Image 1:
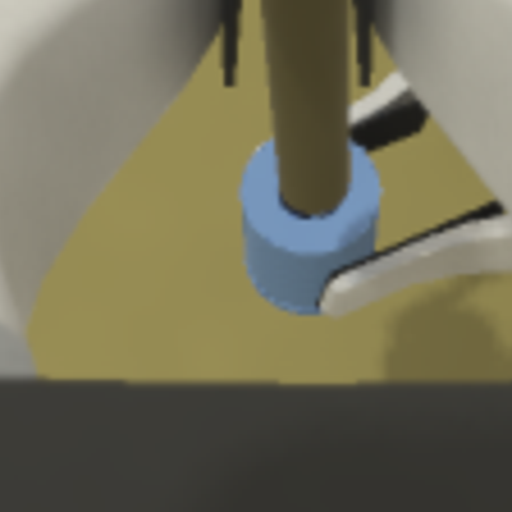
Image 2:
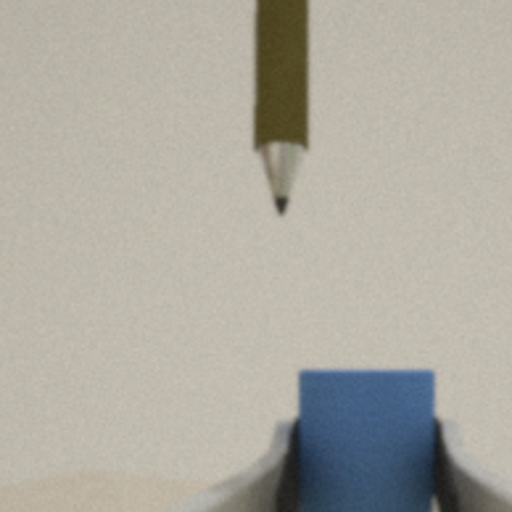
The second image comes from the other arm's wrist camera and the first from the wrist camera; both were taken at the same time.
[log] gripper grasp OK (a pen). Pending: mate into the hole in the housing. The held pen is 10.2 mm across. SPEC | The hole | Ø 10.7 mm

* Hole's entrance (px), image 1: (310, 189)
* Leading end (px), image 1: (316, 215)
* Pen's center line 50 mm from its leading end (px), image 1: (307, 56)
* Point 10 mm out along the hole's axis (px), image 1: (311, 163)
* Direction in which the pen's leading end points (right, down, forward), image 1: [0.03, 0.58, 0.81]
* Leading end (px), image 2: (281, 215)
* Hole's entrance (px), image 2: (366, 369)
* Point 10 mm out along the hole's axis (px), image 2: (366, 311)
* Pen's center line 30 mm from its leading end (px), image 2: (281, 61)
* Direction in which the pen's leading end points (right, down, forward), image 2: [0.01, 1.00, 0.01]
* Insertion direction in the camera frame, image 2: [0.00, 1.00, 0.06]
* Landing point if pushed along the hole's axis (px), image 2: (280, 370)
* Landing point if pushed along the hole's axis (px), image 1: (314, 287)
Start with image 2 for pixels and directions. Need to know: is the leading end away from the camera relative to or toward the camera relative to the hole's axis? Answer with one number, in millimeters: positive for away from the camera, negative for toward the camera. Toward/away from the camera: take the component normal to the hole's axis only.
9.1
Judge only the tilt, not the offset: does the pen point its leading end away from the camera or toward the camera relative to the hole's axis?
Toward
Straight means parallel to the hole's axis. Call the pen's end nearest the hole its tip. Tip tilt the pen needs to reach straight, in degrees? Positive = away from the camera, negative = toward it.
+3°
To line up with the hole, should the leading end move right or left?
Right
